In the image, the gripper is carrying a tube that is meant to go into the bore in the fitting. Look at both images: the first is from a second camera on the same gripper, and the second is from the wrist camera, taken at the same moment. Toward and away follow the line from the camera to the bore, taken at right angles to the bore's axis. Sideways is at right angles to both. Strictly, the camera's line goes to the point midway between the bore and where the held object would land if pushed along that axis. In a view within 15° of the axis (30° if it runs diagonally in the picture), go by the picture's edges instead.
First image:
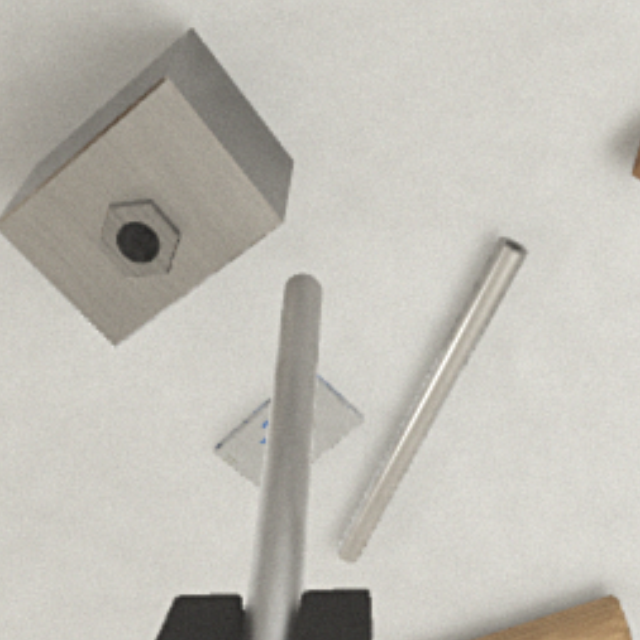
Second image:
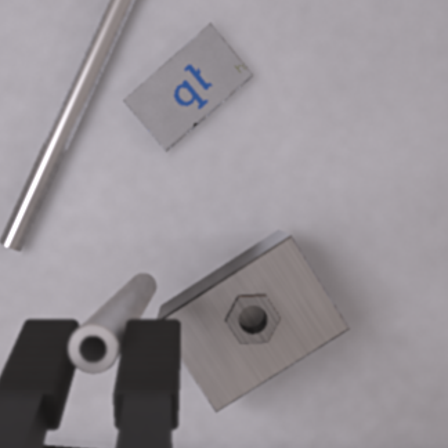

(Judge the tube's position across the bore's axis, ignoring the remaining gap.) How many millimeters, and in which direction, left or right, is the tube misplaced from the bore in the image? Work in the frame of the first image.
37 mm, right

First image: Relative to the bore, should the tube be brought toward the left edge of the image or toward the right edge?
It should be brought toward the left edge.
